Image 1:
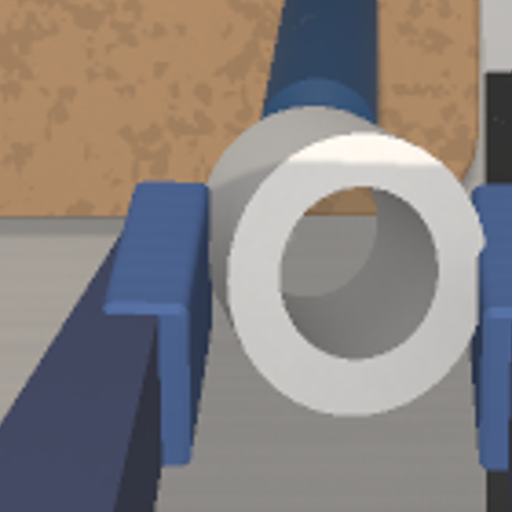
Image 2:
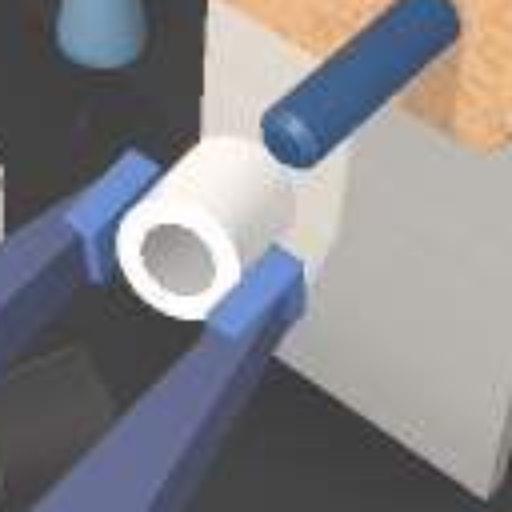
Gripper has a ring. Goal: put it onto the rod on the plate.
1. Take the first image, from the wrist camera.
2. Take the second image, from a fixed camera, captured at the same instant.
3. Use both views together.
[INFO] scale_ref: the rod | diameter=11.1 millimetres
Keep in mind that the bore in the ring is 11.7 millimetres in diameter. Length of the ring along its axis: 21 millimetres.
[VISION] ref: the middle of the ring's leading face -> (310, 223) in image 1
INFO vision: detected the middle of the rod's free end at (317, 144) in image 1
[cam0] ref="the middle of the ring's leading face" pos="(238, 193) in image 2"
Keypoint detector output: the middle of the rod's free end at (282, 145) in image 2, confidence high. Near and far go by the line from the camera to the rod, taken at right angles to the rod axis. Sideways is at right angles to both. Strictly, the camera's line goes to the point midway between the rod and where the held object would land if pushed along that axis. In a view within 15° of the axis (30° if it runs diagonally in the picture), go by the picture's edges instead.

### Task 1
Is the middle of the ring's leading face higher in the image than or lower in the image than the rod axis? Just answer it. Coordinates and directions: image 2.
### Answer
lower
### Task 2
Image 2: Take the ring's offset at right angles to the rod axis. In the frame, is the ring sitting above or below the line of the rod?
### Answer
Below
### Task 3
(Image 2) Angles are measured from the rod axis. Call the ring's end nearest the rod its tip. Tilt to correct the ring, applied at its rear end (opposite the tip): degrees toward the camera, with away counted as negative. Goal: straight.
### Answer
-20°
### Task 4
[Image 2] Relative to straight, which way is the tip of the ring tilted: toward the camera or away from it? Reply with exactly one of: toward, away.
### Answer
away
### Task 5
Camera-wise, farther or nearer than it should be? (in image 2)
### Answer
Farther
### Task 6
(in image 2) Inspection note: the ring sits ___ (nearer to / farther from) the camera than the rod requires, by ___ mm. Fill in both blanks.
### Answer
Farther from, 2 mm
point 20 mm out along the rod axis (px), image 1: (306, 249)
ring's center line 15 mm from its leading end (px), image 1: (344, 257)
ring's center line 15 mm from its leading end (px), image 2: (194, 241)
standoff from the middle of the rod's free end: 10 mm
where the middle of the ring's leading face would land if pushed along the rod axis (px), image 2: (280, 156)
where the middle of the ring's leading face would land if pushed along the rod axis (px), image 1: (315, 172)
